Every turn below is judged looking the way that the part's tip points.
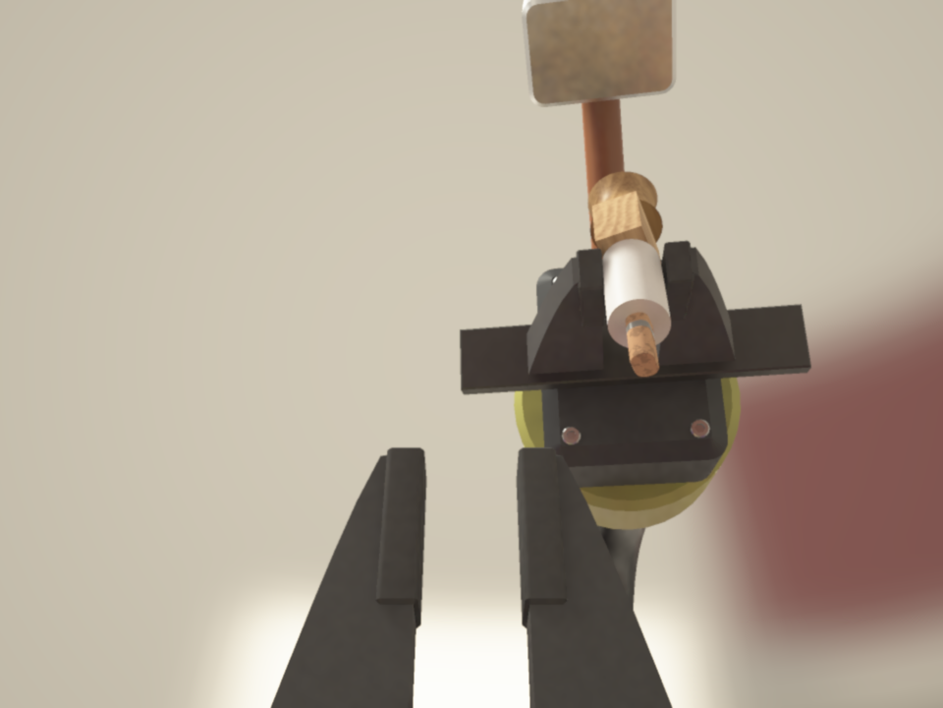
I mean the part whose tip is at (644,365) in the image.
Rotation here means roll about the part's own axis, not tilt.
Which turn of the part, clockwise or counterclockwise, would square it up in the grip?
Counterclockwise

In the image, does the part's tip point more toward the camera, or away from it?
Toward
